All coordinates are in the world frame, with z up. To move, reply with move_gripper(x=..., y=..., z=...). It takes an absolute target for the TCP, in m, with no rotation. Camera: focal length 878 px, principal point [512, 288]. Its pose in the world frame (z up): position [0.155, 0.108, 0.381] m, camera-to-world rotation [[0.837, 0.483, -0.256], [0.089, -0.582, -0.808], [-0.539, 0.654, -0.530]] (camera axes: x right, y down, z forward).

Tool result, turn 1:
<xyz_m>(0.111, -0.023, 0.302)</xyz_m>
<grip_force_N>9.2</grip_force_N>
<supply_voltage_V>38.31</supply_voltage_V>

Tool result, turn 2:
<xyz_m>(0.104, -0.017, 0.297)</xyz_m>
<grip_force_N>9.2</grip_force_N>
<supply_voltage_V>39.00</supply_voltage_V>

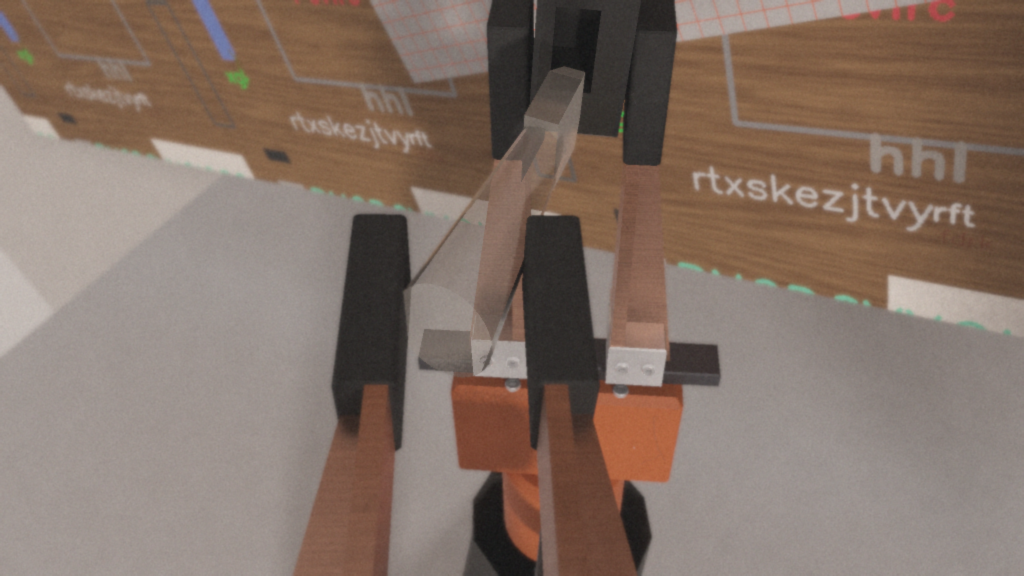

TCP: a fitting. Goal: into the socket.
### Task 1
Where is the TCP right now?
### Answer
(0.104, -0.017, 0.297)

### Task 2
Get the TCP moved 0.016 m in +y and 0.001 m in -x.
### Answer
move_gripper(x=0.103, y=-0.001, z=0.297)

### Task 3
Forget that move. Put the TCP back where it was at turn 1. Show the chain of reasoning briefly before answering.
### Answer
Now at (0.104, -0.017, 0.297)
Move by (0.007, -0.006, 0.005)
x: 0.104 + 0.007 = 0.111
y: -0.017 - 0.006 = -0.023
z: 0.297 + 0.005 = 0.302
=> move_gripper(x=0.111, y=-0.023, z=0.302)
